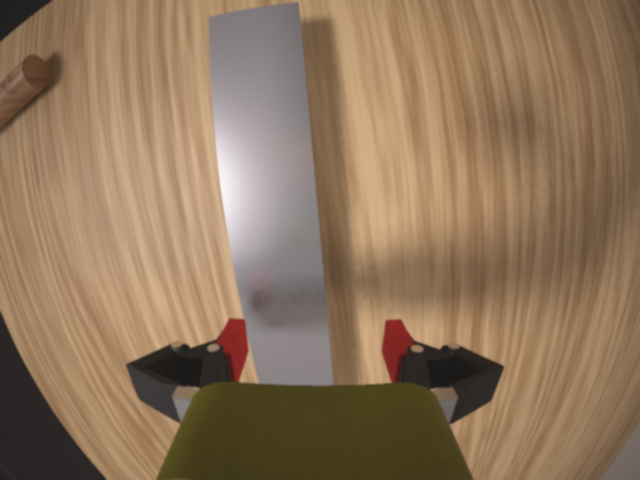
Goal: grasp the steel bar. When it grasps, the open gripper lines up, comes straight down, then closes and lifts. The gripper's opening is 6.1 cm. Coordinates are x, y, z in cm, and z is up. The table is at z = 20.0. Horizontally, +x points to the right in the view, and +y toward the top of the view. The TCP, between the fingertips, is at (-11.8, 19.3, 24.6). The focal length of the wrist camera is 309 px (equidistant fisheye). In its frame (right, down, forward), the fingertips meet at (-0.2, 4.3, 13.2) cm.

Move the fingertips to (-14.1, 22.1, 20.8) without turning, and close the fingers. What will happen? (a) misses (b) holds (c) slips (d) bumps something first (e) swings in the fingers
e

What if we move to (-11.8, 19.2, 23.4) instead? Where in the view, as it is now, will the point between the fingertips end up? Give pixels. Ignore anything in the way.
(315, 325)

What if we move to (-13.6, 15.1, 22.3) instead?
(284, 375)
